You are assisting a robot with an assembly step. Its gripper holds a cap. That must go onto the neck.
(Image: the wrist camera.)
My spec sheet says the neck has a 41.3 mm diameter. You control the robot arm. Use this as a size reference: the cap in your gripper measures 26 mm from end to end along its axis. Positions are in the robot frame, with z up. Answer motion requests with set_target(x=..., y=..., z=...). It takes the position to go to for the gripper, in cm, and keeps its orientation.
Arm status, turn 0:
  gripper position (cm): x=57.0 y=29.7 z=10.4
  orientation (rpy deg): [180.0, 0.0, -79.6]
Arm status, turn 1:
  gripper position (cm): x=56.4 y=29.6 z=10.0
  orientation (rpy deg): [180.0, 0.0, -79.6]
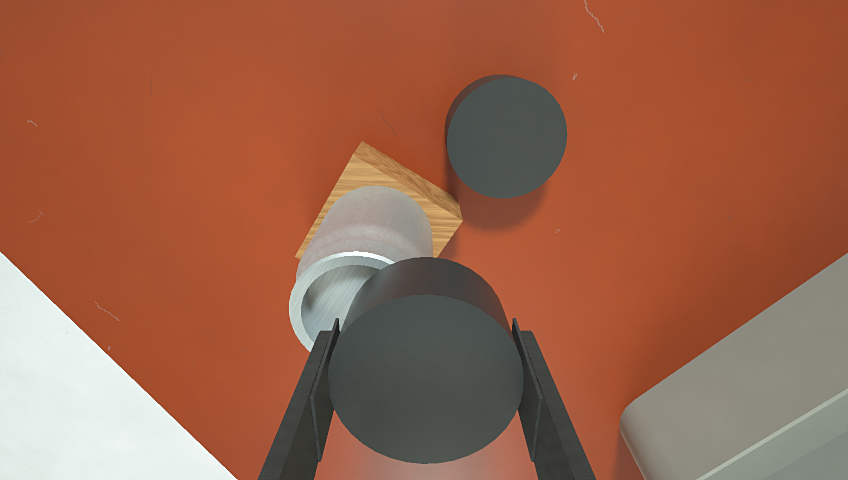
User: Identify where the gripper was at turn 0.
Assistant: x=57.0 y=29.7 z=10.4

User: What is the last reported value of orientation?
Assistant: [180.0, 0.0, -79.6]

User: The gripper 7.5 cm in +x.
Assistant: set_target(x=63.9, y=29.6, z=10.0)
